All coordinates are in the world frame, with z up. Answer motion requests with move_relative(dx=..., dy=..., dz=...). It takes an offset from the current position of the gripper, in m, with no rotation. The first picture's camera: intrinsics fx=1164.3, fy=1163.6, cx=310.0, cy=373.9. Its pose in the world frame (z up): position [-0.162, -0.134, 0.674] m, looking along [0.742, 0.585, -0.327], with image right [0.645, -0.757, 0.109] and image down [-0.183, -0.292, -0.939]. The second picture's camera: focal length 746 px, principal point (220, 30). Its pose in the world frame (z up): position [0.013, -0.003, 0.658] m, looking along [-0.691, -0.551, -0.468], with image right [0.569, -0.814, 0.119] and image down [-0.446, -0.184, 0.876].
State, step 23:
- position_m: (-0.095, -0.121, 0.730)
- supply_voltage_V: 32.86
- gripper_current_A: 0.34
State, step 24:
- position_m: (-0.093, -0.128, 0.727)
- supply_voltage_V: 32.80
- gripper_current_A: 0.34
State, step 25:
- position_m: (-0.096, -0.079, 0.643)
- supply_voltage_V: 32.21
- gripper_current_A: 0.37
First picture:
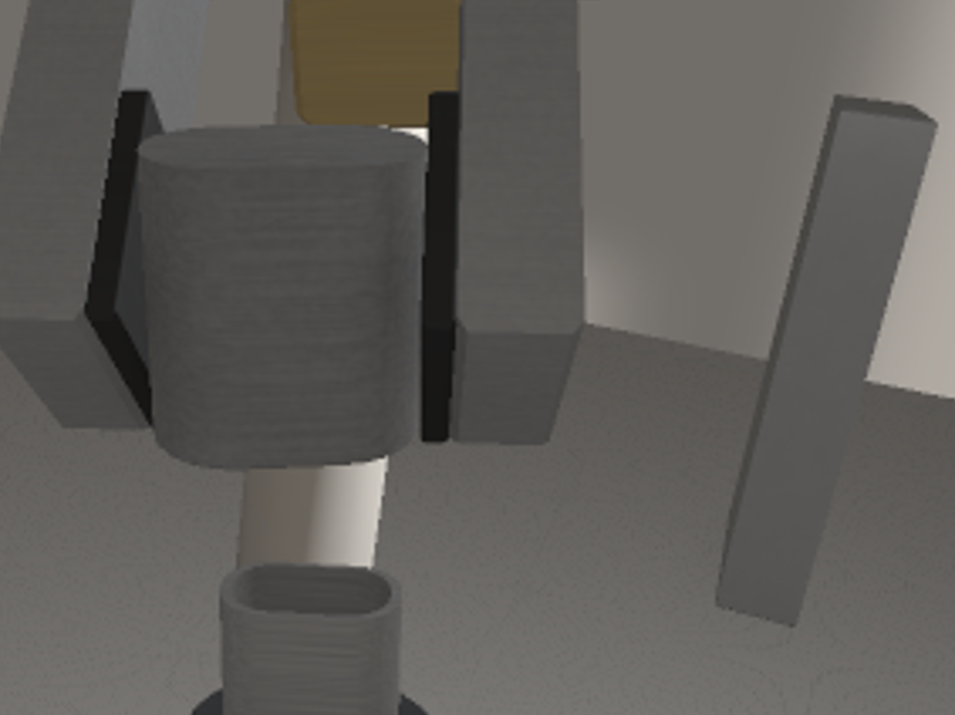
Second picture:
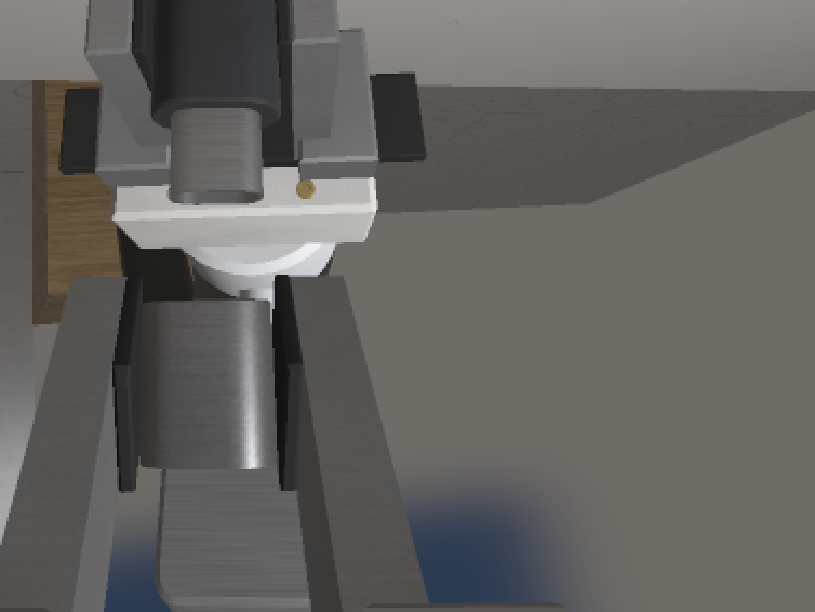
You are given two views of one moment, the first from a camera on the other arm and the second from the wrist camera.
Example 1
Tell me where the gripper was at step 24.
(-0.093, -0.128, 0.727)
